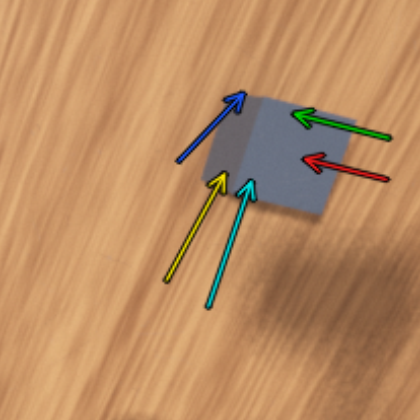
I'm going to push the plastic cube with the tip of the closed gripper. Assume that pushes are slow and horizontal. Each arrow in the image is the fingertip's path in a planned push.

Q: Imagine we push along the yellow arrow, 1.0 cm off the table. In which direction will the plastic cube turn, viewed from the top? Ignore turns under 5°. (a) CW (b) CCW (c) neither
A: a

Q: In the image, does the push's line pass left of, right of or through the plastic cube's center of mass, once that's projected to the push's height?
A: Left of it

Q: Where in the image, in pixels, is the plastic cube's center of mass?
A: (272, 152)

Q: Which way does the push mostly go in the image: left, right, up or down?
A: up

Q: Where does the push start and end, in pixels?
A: From (166, 280) to (224, 174)
